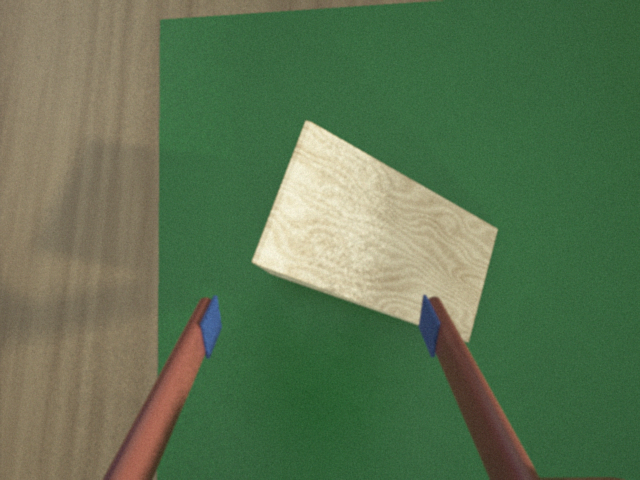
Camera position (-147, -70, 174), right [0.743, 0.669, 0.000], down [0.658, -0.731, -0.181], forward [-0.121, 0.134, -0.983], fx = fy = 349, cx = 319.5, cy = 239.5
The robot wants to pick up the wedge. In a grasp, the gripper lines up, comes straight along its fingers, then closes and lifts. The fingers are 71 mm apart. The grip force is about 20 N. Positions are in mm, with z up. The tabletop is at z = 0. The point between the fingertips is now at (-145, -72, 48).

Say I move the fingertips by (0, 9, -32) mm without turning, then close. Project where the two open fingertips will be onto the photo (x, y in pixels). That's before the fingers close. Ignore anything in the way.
(254, 295) and (413, 294)

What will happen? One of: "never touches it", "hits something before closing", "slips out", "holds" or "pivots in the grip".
hits something before closing

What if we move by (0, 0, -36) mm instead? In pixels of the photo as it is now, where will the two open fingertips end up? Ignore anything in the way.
(241, 310) and (398, 309)

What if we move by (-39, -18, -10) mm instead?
(123, 278) and (306, 278)

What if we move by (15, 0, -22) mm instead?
(260, 335) and (433, 334)

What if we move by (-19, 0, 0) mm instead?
(183, 276) and (380, 275)

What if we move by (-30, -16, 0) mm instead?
(128, 287) and (327, 287)

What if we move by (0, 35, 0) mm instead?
(286, 240) and (479, 239)

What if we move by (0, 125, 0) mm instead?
(439, 76) and (616, 75)
